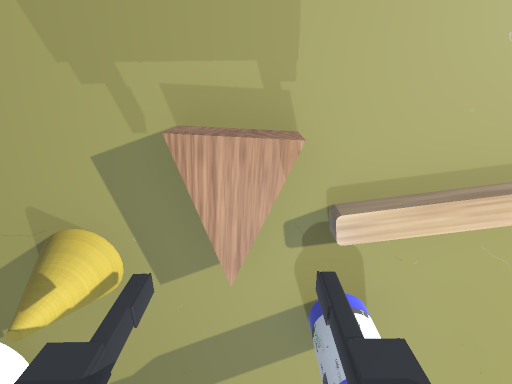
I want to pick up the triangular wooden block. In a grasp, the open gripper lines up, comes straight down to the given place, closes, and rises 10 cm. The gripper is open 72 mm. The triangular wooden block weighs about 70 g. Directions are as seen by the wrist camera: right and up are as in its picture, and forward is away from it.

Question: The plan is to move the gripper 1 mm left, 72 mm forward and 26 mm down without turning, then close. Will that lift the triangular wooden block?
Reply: No

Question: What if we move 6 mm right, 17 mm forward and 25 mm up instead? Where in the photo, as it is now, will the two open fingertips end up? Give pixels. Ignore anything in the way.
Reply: (177, 222) and (321, 220)

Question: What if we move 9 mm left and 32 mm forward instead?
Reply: (157, 263) and (287, 262)
